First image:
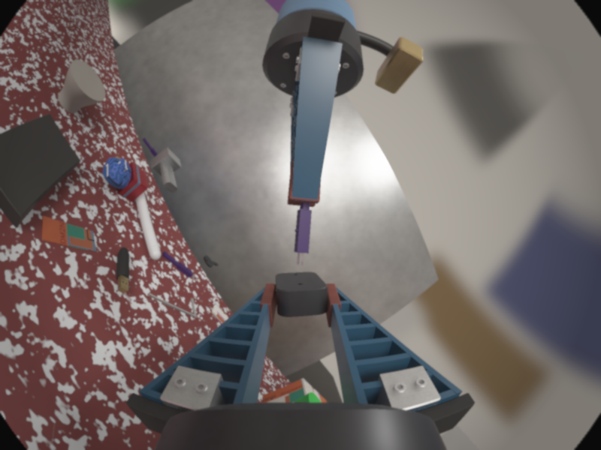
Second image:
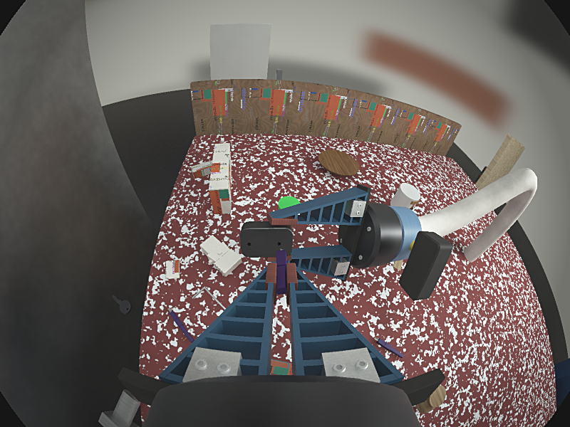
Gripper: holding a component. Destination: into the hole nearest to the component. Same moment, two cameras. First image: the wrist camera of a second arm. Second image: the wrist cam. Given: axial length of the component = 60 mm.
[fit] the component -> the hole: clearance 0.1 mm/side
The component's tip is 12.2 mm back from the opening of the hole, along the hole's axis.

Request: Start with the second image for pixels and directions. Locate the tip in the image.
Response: (281,250)
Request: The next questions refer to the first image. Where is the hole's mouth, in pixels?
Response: (300,284)
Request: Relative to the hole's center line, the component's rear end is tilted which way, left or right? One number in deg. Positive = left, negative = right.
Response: -6
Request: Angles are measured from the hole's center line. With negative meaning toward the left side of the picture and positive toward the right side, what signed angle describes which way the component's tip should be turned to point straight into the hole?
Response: +6°
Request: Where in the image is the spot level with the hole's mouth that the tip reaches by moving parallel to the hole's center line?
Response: (300,284)
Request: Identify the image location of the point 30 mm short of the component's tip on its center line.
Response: (304,213)
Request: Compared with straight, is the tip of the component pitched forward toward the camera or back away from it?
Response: The tip is pitched forward toward the camera.
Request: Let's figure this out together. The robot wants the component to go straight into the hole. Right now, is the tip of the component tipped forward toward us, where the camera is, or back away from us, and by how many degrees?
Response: Forward toward us, 5 degrees.
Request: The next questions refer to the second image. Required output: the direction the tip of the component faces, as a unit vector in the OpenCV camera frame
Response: [-0.01, -0.24, 0.97]
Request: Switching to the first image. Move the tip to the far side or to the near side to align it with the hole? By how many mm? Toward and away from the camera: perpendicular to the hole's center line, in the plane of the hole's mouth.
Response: far side, 1.4 mm
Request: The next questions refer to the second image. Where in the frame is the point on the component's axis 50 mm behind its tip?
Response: (281,282)
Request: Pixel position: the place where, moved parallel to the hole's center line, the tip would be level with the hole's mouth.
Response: (280,243)
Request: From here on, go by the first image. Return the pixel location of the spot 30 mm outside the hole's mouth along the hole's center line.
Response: (298,234)
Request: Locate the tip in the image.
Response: (300,264)
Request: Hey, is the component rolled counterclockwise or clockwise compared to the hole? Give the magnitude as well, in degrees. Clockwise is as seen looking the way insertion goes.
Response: Hard to tell from this view: probably between 17 deg clockwise and 36 deg counterclockwise. A closer look or another angle would help.
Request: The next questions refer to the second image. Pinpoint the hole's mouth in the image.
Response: (279,243)
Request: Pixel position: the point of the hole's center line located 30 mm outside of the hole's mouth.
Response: (281,262)
